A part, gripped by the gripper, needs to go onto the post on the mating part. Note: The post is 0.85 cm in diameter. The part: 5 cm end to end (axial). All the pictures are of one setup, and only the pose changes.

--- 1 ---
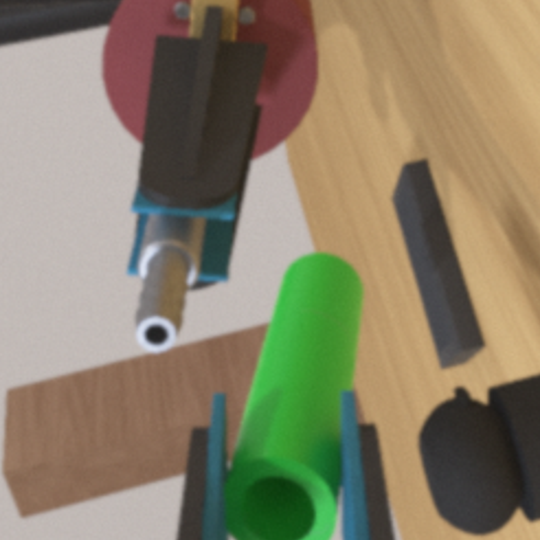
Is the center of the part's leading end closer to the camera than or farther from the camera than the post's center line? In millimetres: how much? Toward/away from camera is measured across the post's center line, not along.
closer, 12.3 mm
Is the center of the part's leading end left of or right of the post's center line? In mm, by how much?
right, 27.5 mm
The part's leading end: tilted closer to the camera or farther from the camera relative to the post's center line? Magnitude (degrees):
farther, 4°
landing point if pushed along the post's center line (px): [321, 277]

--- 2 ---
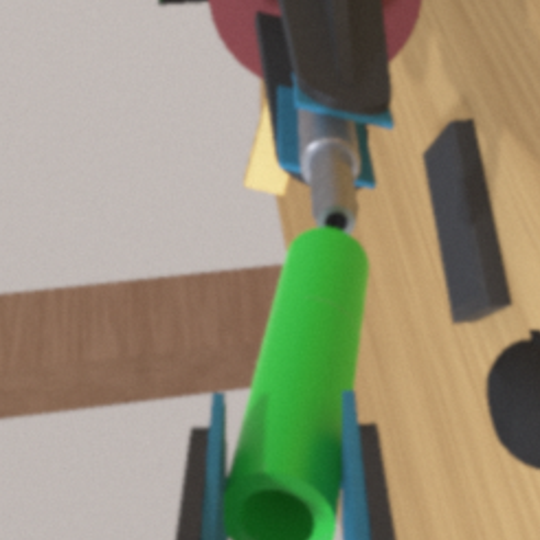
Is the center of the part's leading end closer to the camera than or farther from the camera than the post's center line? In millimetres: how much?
farther, 0.4 mm
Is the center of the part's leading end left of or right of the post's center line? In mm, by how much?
left, 2.1 mm
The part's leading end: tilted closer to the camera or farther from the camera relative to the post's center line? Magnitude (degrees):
closer, 1°
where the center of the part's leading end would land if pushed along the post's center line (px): [324, 225]

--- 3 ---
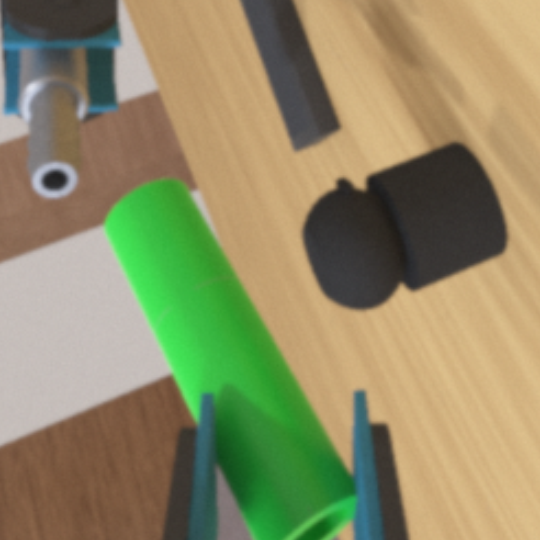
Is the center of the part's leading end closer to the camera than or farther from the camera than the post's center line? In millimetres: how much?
farther, 2.1 mm
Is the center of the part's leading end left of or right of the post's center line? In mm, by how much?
right, 13.4 mm
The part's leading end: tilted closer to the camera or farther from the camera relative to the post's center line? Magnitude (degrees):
closer, 16°
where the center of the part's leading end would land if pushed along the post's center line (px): [142, 179]

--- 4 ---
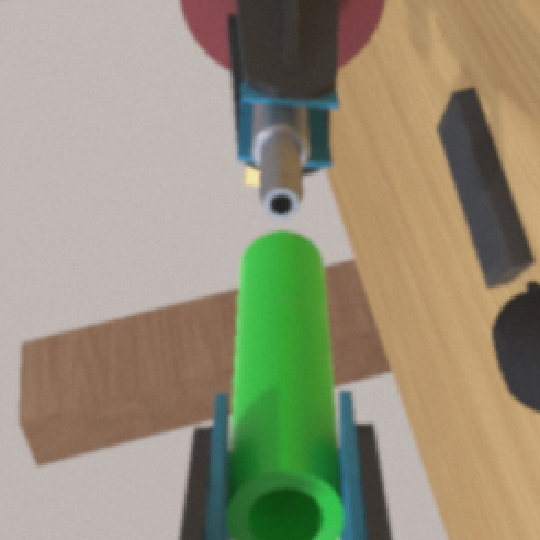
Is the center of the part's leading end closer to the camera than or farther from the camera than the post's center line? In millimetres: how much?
0.0 mm
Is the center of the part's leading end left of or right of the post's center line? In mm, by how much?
0.0 mm
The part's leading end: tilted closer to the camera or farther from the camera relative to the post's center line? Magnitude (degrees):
0°
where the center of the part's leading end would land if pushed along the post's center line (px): [281, 204]

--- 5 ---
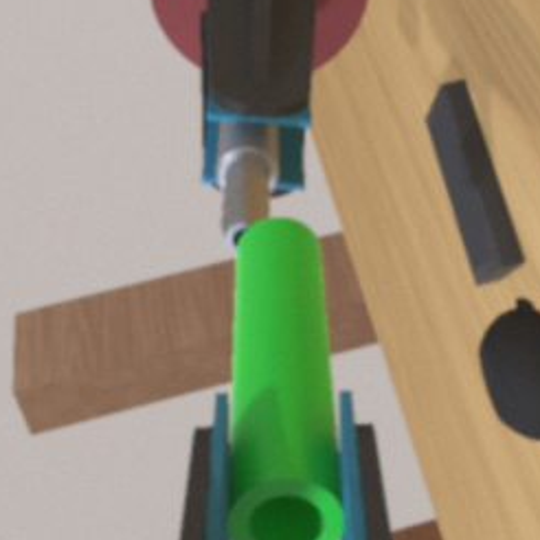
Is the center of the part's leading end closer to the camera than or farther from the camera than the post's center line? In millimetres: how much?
farther, 0.3 mm
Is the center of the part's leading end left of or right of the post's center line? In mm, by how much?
right, 5.6 mm
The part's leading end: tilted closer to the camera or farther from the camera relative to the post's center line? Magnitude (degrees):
closer, 3°
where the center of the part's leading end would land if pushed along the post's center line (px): [278, 241]

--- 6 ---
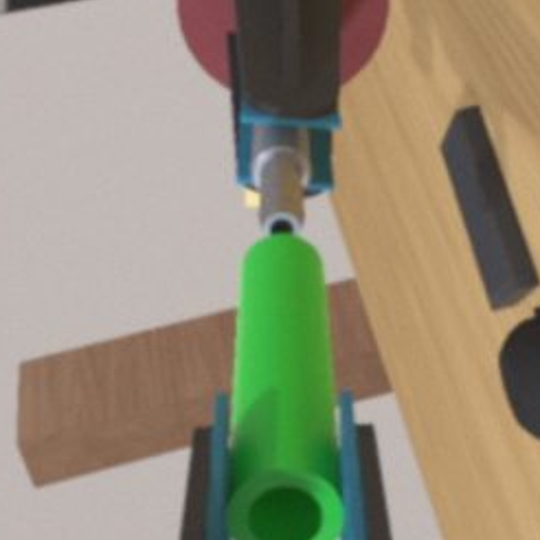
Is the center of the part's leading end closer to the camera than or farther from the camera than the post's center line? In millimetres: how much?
0.0 mm
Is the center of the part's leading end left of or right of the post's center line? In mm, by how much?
left, 0.1 mm
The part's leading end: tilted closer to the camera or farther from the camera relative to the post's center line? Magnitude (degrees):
0°
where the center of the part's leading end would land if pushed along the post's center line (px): [281, 229]

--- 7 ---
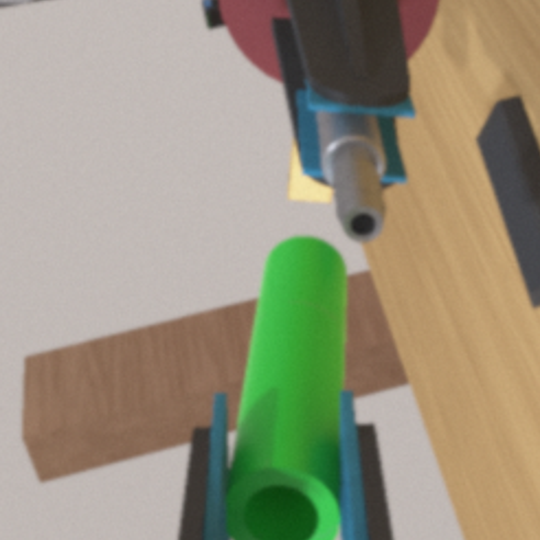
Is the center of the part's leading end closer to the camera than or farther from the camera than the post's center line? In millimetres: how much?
farther, 7.3 mm
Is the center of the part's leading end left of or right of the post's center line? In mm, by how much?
left, 10.3 mm
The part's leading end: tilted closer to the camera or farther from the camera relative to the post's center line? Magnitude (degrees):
farther, 1°
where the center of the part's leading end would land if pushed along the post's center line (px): [305, 269]

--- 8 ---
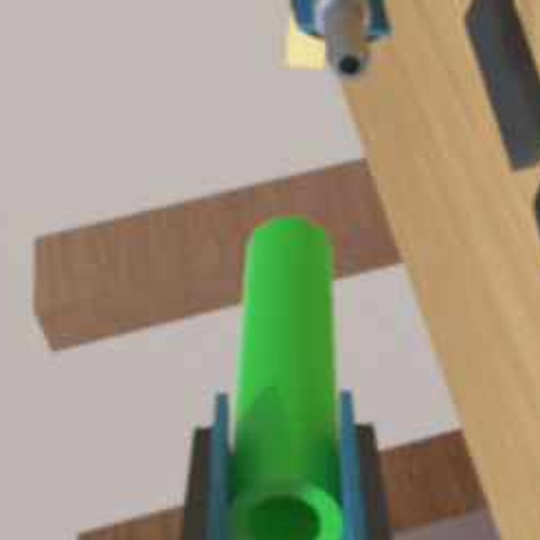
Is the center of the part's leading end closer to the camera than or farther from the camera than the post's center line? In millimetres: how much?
farther, 17.8 mm
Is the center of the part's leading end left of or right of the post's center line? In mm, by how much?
left, 13.1 mm
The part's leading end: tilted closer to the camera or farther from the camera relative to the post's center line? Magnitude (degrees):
farther, 1°
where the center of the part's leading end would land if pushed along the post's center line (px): [286, 154]
